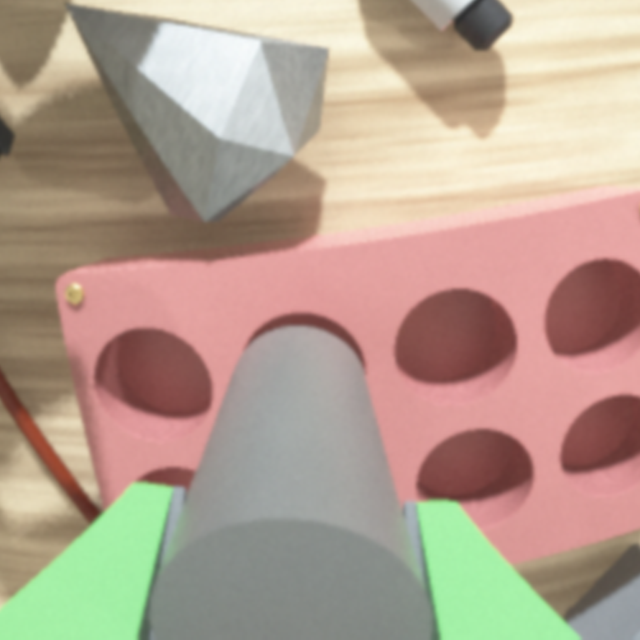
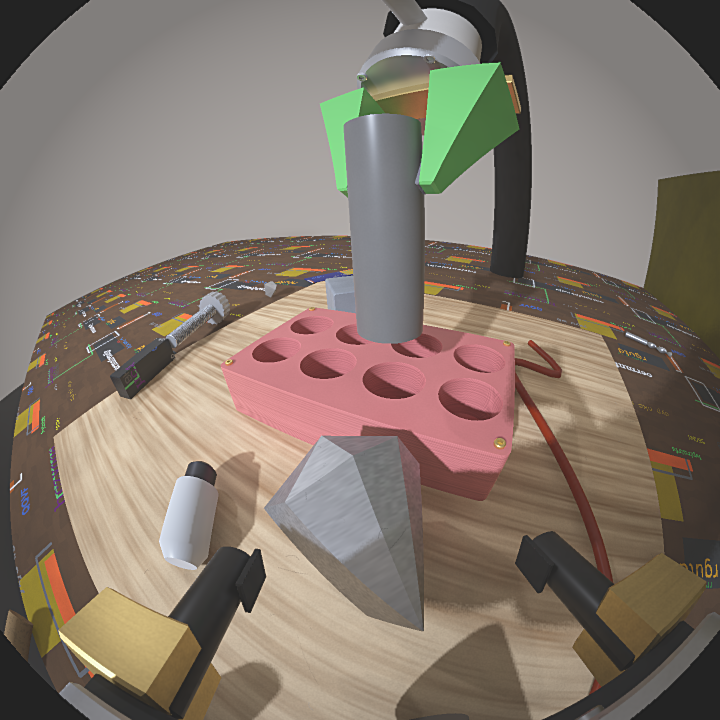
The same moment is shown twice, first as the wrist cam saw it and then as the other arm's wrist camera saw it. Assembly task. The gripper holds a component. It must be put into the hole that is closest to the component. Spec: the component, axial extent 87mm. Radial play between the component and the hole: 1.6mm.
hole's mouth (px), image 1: [302, 372]
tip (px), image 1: [299, 390]
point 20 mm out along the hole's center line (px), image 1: [299, 395]
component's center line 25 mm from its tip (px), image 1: [297, 431]
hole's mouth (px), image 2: [394, 378]
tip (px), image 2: [389, 328]
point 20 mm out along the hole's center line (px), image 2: [395, 344]
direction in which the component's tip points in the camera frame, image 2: [0.06, 0.86, 0.51]
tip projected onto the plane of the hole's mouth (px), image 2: [389, 383]
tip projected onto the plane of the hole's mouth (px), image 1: [303, 354]
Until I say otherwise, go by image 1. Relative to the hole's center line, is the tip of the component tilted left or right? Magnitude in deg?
1.4 degrees left
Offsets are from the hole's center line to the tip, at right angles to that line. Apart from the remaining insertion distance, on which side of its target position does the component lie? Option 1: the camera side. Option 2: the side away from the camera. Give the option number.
1
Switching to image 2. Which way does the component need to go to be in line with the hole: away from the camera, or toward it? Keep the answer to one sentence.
It needs to go away from the camera.
